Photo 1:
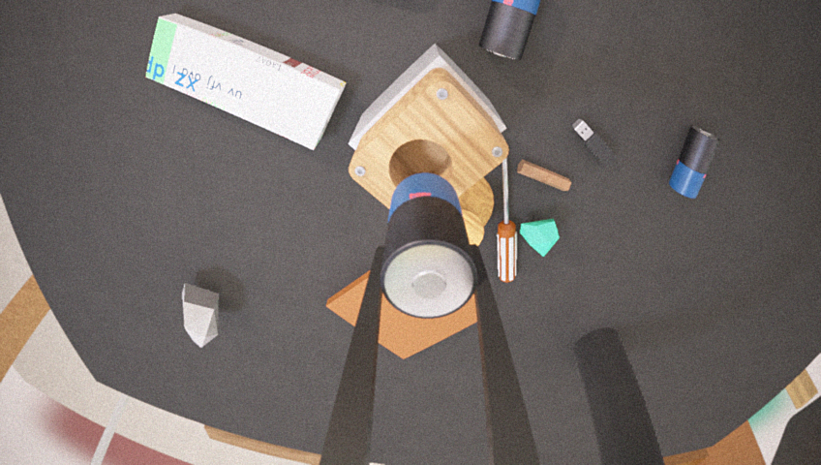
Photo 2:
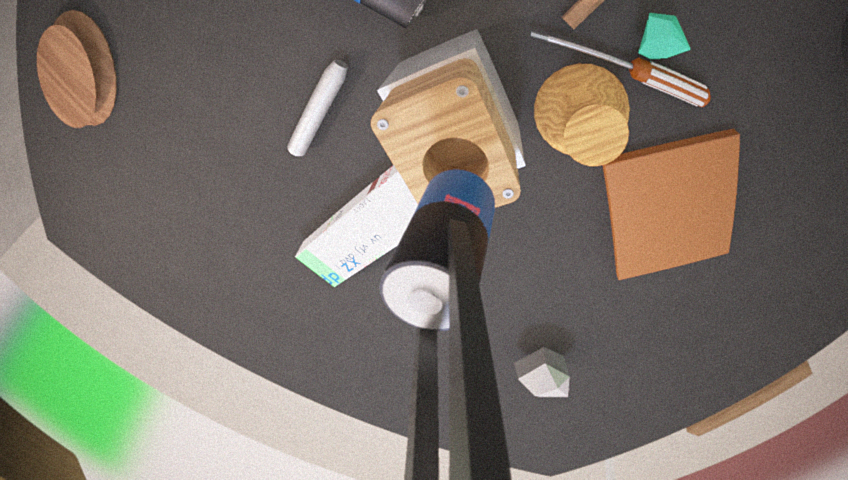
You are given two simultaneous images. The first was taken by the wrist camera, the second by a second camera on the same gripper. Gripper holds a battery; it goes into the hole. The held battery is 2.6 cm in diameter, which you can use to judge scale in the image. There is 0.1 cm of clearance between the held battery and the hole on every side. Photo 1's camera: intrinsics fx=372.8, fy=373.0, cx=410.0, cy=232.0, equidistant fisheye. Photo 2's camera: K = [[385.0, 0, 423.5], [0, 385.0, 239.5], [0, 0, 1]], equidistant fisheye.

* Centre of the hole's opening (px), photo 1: (420, 169)
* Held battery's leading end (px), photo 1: (424, 204)
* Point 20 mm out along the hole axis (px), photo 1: (420, 191)
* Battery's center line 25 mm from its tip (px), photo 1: (426, 237)
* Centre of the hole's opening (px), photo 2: (455, 167)
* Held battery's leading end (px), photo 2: (459, 201)
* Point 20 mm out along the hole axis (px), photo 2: (451, 194)
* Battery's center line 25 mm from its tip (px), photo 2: (445, 242)
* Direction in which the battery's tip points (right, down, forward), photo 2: [0.25, -0.59, 0.76]
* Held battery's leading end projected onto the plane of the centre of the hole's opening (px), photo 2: (463, 167)
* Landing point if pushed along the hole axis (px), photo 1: (424, 175)
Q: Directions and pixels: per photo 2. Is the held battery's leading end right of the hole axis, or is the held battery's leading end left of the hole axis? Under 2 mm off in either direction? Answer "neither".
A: Right
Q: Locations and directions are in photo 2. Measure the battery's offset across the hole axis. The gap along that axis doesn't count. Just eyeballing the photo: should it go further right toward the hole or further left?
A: It should go further left.
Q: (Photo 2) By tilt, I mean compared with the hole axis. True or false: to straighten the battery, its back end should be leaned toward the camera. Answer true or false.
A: false
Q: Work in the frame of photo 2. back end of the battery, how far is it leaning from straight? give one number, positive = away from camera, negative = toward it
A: -2°
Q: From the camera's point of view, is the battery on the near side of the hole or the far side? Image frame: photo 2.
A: The near side.
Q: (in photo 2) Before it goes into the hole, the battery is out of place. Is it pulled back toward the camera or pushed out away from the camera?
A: Pulled back
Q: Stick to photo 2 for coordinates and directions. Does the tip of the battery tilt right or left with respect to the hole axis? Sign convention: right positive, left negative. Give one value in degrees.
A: 6
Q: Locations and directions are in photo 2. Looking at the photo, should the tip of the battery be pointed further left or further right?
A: It should be pointed further left.
